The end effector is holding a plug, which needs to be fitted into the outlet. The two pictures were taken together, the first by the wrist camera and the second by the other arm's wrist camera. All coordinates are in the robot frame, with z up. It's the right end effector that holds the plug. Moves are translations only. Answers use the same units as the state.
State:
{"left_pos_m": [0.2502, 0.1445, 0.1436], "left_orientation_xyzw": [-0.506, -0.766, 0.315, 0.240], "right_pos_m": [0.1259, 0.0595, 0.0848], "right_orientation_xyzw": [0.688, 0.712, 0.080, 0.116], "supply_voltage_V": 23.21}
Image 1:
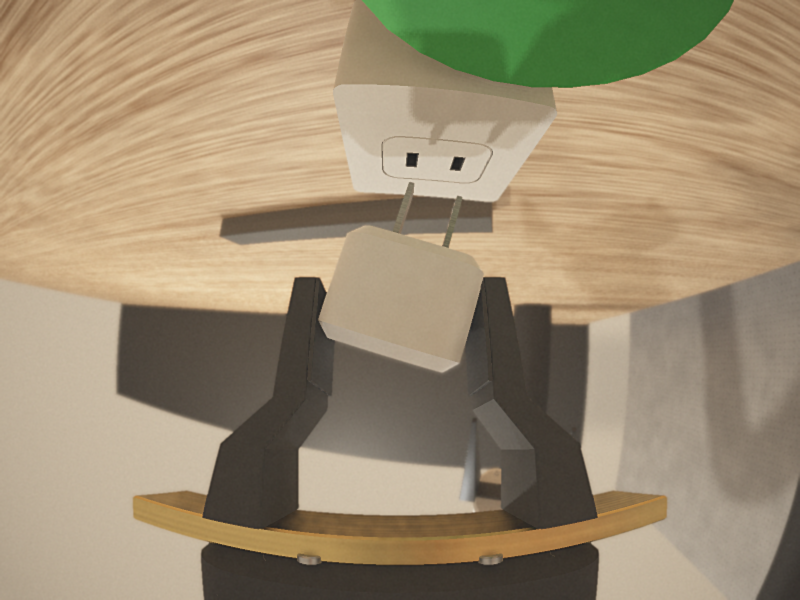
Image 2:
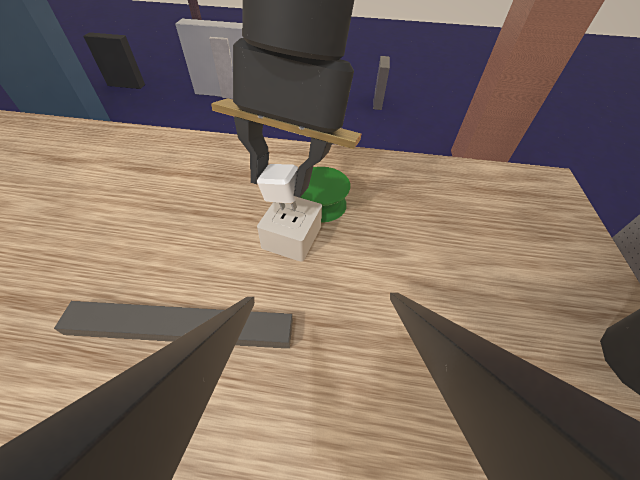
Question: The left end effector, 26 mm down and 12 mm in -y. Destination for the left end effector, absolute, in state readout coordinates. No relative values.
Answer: [0.2502, 0.1325, 0.1176]
